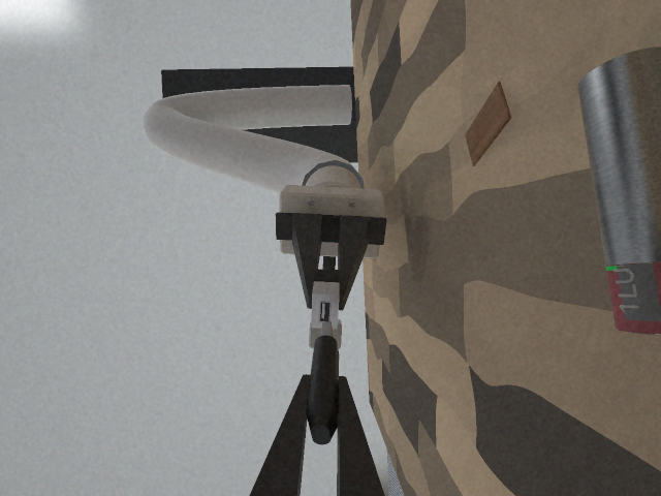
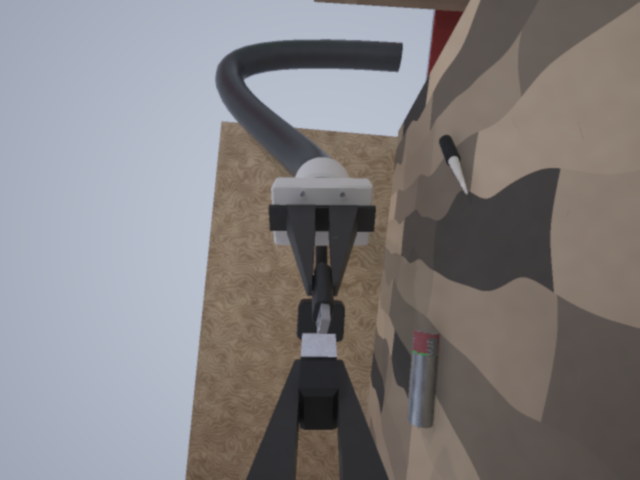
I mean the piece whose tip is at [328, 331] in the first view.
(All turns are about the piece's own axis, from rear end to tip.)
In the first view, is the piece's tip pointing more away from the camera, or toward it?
Away
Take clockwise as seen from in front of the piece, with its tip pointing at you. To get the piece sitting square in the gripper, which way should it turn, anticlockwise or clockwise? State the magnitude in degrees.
Anticlockwise, 10.8°
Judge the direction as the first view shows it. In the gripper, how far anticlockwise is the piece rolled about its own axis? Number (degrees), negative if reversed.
10.8
